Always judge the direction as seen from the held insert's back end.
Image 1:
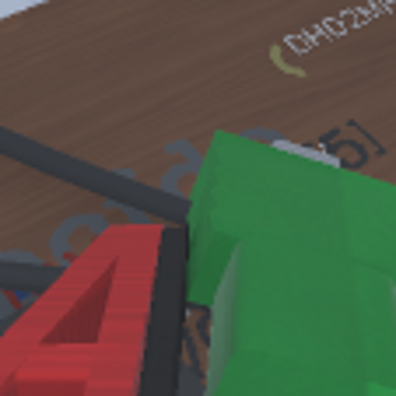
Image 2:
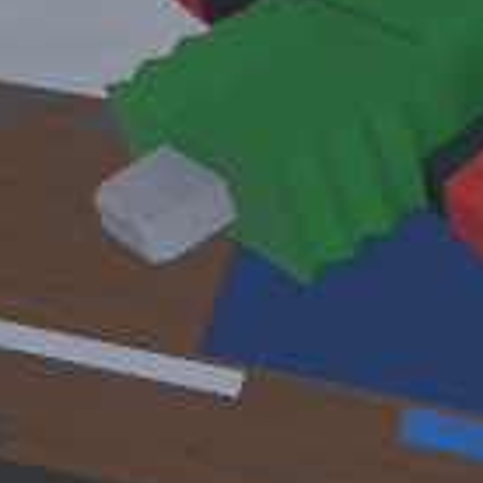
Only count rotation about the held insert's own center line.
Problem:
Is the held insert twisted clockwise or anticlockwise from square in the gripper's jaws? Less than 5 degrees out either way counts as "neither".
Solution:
clockwise
